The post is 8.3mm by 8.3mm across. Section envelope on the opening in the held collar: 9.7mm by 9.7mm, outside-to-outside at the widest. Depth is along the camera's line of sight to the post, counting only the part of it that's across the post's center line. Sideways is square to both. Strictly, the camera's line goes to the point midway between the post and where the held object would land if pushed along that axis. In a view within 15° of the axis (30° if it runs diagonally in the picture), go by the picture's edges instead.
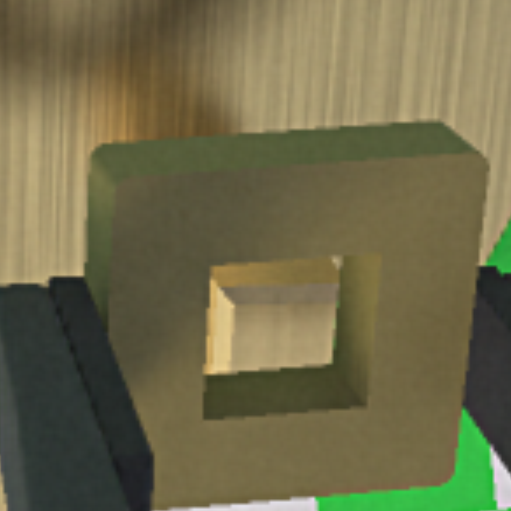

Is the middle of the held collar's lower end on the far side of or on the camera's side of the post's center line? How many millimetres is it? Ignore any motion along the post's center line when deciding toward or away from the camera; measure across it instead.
9.5 mm to the camera's side
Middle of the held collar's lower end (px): (258,297)
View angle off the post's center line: 32°
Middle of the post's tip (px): (281,349)
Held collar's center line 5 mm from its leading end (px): (290,337)
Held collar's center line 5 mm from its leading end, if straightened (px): (281,338)

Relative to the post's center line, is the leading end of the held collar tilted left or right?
Left

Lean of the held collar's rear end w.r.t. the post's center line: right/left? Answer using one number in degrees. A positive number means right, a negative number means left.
5
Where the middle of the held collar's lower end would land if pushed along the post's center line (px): (221,231)
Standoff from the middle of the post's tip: 9.0 mm
